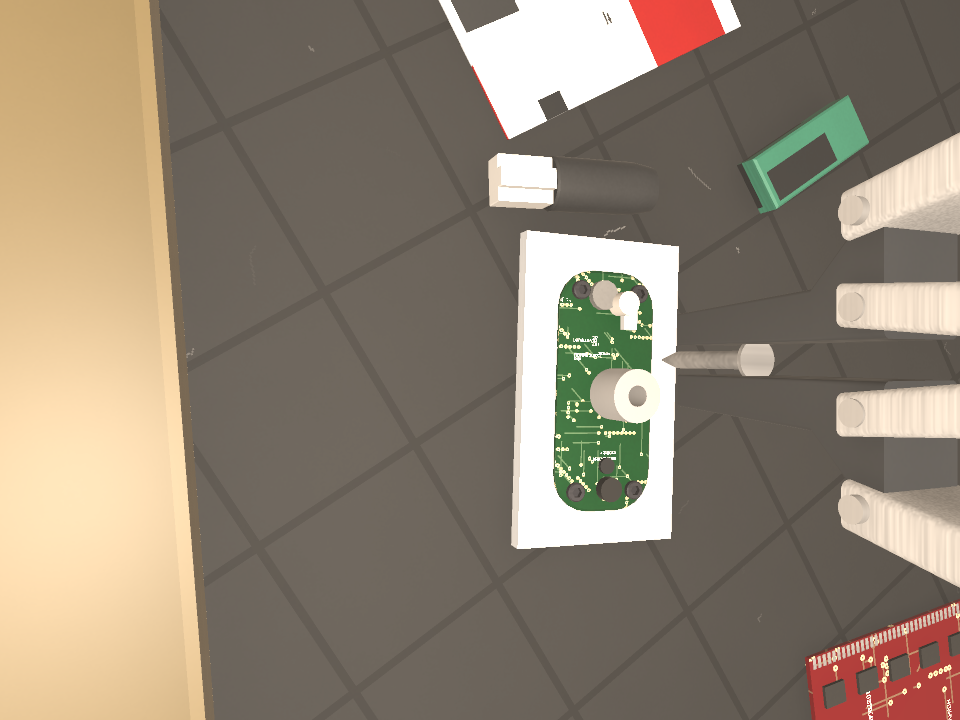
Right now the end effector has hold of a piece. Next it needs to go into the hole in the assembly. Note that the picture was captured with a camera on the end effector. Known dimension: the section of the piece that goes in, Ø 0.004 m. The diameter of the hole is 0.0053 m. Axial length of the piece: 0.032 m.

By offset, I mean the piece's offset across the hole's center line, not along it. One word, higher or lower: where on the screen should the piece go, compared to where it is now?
lower
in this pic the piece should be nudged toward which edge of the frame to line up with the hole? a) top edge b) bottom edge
b
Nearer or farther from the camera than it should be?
farther
